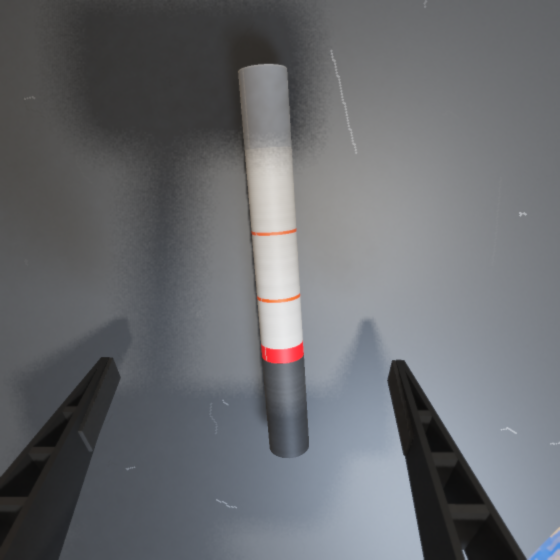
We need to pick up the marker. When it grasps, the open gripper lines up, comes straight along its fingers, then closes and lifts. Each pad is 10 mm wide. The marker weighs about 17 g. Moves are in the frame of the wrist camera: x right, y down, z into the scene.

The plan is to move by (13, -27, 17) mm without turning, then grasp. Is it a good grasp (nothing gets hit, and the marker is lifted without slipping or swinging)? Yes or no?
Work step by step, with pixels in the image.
Open fingertips: (170, 283) and (413, 285)
Their height above the table: 8 mm
Way in: clear.
The fingers overlap it by 11 mm from their tips.
Width at the pads: 15 mm
Once gripped, the pads press on it about 5° from head-on.
Weight: about 17 g
Center of mass: (277, 279)
The pads can hold that.
Answer: Yes

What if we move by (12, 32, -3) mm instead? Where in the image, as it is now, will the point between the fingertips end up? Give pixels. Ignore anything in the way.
(288, 471)

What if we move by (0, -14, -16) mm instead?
(248, 332)

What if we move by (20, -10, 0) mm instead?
(314, 339)

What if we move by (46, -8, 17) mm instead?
(379, 338)
